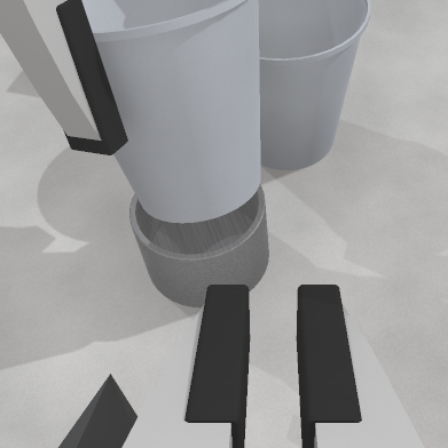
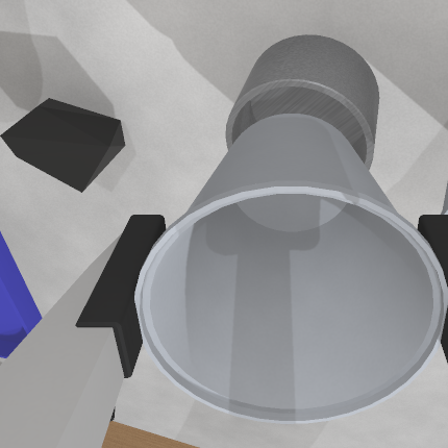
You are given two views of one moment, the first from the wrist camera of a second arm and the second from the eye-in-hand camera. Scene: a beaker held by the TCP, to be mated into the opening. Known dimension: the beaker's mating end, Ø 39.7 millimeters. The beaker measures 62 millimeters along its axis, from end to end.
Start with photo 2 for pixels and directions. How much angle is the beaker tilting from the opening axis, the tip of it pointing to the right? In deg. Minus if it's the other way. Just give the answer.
-7

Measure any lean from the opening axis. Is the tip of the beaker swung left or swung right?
It's swung left.

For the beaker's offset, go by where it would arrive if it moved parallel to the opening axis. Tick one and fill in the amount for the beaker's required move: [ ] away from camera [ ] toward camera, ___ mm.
Toward camera, 2.9 mm

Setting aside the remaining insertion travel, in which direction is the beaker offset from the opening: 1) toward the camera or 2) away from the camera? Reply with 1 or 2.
2

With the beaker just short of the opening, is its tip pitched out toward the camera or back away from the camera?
Back away from the camera

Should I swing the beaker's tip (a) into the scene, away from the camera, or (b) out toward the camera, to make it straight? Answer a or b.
b
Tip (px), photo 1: [200, 186]
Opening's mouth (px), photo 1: [197, 204]
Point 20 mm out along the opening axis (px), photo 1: [188, 162]
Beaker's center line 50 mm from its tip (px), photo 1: [160, 32]
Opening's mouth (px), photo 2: [298, 147]
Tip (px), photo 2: [291, 176]
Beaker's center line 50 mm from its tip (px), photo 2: [291, 284]
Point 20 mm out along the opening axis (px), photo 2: [285, 189]
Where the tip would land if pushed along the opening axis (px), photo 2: [297, 155]
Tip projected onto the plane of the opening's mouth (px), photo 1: [204, 207]
